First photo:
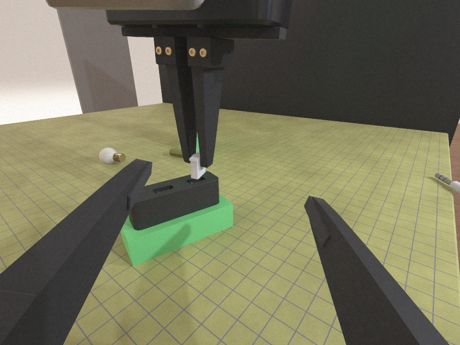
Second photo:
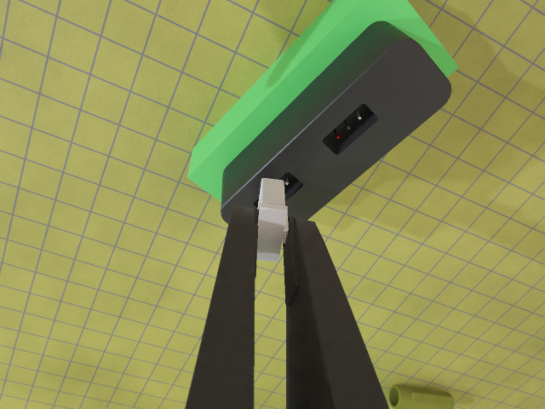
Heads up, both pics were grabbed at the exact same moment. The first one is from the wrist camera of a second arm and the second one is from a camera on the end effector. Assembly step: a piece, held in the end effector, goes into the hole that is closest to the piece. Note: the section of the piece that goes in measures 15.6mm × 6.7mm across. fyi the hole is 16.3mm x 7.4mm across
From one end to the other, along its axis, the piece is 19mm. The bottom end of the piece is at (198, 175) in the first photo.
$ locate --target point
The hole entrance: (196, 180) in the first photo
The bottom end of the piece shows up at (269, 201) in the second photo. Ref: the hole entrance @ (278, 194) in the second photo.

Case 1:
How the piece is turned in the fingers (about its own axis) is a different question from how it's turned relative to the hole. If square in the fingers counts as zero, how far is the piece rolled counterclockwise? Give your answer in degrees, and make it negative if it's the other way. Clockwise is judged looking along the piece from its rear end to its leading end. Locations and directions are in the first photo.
7
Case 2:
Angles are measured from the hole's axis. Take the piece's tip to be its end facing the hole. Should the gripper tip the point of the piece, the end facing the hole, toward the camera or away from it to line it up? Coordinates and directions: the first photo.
Toward the camera
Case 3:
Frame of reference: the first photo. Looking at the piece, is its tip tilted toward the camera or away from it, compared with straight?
away
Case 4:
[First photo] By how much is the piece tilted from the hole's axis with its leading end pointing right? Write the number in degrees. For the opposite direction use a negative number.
-2
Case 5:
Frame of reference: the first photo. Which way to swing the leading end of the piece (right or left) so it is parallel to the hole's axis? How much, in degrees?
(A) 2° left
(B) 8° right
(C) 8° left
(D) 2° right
D
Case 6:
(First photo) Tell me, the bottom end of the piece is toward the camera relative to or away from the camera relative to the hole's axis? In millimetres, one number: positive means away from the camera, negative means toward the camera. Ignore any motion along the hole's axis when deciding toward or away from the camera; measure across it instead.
-2.3
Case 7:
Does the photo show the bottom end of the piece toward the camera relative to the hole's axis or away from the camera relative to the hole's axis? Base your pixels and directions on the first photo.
Toward
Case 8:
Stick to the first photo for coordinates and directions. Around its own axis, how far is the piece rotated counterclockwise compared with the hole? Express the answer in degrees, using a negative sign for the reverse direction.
37
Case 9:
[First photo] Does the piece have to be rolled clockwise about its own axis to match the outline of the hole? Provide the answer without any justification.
Yes
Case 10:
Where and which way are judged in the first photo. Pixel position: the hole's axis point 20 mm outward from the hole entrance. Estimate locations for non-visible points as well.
(194, 158)
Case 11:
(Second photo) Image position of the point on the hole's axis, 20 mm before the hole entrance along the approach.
(283, 232)
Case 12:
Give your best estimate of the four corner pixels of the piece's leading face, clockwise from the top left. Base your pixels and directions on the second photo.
(261, 177), (284, 179), (277, 223), (255, 221)
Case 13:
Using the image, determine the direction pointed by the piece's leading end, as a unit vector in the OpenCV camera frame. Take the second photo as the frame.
[0.00, -0.50, 0.87]
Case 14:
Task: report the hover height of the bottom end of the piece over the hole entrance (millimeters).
5.6 mm
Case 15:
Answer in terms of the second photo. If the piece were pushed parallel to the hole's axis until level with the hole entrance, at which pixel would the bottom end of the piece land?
(268, 191)
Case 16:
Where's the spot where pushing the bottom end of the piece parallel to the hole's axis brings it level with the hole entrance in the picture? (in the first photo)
(198, 180)
